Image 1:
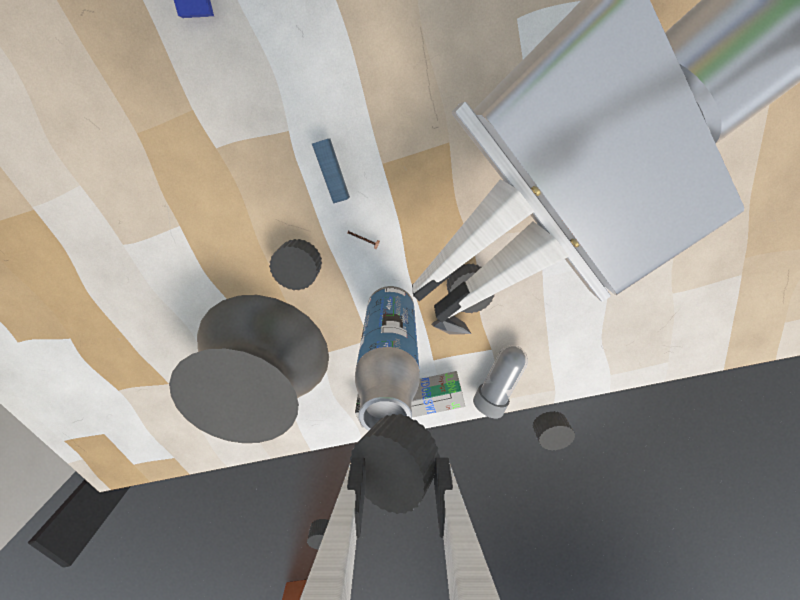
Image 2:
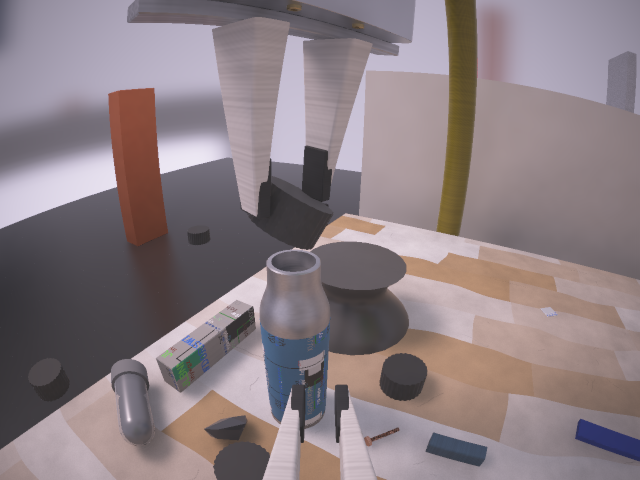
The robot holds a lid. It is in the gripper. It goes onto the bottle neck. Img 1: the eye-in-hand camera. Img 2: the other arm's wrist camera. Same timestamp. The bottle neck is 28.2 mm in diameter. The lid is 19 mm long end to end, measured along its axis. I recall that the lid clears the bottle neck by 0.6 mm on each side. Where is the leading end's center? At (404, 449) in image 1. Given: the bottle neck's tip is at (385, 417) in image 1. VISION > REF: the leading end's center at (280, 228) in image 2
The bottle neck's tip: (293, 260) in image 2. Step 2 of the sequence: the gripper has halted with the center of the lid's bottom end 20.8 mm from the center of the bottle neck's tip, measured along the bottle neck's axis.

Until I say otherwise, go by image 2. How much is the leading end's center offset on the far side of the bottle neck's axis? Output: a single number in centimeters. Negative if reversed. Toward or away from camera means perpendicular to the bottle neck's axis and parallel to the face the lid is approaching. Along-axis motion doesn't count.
-0.77
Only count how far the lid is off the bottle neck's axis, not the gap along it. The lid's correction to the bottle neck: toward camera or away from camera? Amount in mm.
Away from camera, 7.7 mm.
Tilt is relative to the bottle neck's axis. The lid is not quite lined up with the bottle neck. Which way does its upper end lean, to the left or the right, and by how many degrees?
To the right, 30°
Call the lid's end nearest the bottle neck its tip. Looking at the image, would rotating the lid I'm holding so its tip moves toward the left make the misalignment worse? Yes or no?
Yes
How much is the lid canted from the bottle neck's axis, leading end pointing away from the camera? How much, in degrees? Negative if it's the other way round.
-5
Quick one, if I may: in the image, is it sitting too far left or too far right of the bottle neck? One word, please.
left
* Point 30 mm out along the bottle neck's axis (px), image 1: (382, 469)
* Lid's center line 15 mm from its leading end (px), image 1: (389, 469)
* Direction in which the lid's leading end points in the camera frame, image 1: [0.43, -0.17, 0.89]
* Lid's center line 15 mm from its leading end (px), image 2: (296, 200)
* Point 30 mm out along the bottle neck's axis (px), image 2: (293, 204)
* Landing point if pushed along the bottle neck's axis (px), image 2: (281, 268)
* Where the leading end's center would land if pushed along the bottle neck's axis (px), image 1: (403, 414)
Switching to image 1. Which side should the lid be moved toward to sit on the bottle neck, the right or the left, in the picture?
left
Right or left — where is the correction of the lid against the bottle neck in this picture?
Left
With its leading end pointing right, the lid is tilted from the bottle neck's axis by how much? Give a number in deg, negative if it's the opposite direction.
26
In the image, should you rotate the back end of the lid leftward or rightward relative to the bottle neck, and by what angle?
Rightward, 26°
